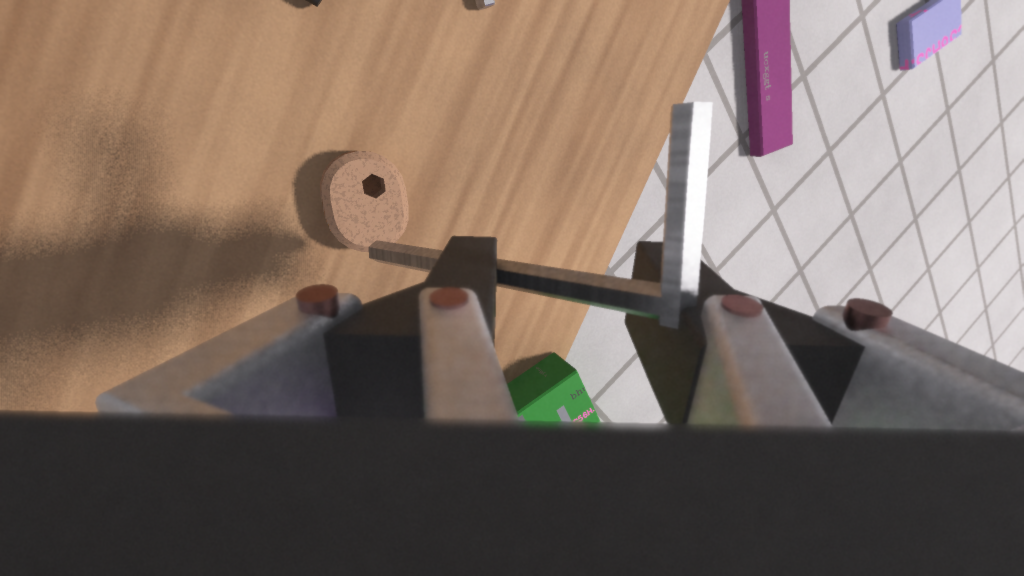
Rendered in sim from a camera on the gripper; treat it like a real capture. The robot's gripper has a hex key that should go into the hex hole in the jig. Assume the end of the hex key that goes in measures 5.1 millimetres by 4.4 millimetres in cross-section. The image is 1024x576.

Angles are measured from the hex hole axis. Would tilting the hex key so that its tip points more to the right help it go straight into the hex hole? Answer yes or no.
yes
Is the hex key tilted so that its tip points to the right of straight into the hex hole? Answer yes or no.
no
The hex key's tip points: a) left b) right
a
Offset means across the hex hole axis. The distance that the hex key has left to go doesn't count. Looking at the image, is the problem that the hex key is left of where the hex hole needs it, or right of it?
It's left of it.
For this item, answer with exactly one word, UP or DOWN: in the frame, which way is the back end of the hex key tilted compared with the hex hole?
UP
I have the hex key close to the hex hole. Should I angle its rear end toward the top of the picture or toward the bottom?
Bottom
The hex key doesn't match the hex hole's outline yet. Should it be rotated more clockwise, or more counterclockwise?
It should be rotated more counterclockwise.
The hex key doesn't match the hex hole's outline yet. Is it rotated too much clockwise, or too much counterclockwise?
It's rotated too much clockwise.
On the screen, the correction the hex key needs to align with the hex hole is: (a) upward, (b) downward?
(a) upward
